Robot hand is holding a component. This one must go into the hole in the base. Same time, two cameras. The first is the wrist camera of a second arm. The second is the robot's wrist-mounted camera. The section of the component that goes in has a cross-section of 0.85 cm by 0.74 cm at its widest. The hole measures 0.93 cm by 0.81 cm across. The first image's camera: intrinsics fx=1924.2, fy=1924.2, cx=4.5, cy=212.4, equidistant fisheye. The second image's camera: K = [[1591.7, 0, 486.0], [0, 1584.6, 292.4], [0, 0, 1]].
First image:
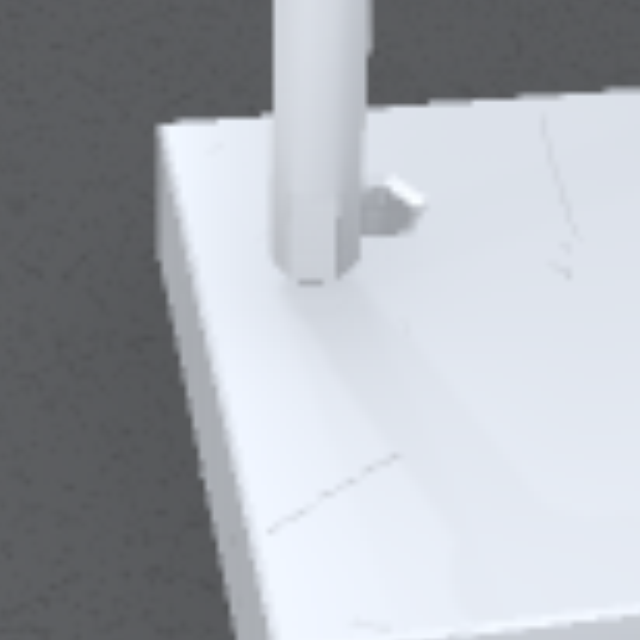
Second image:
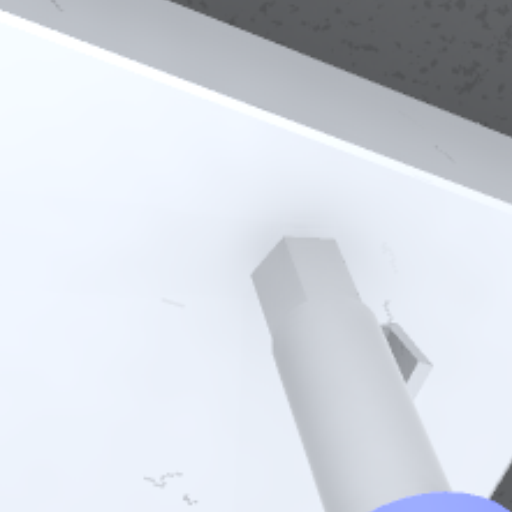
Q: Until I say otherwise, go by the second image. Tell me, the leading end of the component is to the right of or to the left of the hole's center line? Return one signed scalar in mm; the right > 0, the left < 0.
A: -3.7
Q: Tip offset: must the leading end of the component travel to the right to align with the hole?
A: yes
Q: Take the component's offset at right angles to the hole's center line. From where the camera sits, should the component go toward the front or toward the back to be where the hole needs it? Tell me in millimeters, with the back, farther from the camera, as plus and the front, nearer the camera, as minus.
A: +12.5 mm
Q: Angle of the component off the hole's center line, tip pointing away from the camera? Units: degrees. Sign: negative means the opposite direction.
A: -4
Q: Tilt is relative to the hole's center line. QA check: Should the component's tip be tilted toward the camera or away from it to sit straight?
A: The tip should be tilted 4° away from the camera.
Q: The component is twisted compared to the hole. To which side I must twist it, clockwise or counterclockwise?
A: Counterclockwise
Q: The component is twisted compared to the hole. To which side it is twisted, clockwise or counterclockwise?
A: Clockwise
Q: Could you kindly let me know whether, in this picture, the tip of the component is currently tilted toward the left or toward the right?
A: The tip is tilted toward the left.
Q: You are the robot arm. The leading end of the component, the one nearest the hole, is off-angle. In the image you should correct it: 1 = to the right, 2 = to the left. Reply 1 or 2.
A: 1
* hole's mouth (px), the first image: [372, 204]
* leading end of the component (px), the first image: [313, 263]
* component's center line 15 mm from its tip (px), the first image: [318, 124]
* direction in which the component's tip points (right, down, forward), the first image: [0.06, 0.85, 0.52]
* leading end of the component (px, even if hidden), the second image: [300, 273]
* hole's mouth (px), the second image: [367, 375]
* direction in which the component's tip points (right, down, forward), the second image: [-0.29, -0.54, 0.79]
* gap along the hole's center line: 1.5 mm
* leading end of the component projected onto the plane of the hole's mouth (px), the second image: [298, 263]
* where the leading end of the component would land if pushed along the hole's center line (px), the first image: [313, 276]
